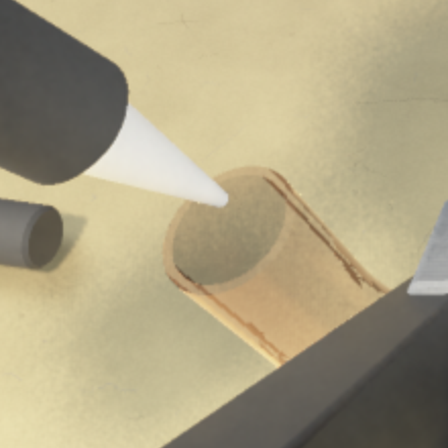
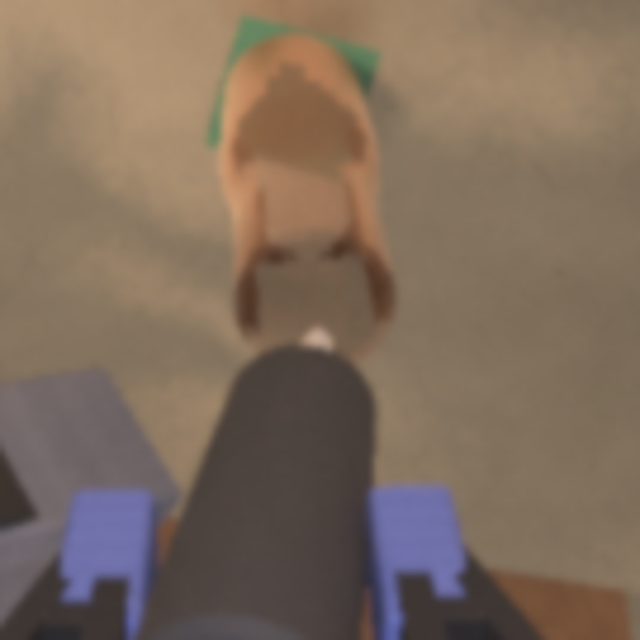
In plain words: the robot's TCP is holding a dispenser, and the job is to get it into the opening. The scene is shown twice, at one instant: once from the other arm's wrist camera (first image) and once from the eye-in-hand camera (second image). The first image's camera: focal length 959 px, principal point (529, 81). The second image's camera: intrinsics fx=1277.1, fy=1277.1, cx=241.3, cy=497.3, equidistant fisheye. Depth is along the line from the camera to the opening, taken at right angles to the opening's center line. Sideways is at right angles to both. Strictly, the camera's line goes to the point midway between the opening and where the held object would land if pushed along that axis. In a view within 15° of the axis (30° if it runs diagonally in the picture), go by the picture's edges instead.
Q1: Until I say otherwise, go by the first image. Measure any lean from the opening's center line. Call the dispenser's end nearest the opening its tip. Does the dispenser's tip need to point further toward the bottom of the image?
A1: Yes
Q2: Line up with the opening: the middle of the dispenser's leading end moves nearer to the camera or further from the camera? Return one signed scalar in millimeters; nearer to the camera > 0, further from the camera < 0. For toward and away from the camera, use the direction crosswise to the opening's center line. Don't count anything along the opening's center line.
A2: -0.4
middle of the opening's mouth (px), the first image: (228, 227)
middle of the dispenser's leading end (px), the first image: (221, 199)
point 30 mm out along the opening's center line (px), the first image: (95, 101)
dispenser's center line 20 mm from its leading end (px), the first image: (116, 143)
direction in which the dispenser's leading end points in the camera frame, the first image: [0.35, 0.43, 0.83]
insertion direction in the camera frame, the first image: [0.27, 0.60, 0.75]
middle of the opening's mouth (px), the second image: (315, 303)
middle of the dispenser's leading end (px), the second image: (318, 337)
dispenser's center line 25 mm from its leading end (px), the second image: (302, 409)
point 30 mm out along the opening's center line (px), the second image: (328, 427)
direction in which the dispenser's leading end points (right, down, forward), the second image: [0.12, -0.41, 0.90]
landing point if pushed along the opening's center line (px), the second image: (316, 318)
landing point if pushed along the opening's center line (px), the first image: (241, 218)
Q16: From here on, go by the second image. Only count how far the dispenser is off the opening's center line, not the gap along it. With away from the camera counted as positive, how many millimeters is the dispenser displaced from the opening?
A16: 2.1 mm
